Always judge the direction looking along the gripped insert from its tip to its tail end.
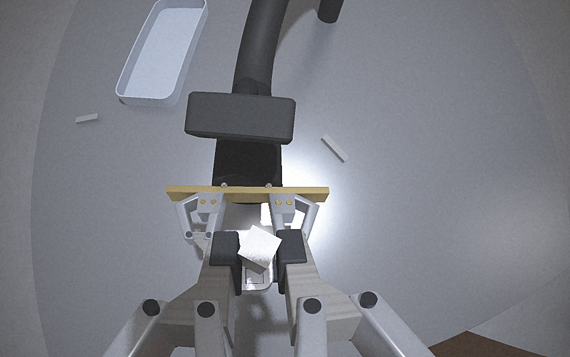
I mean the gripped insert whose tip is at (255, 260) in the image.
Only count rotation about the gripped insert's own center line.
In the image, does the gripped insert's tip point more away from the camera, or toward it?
away

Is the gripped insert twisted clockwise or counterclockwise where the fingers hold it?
counterclockwise

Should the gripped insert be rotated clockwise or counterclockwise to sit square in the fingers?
clockwise
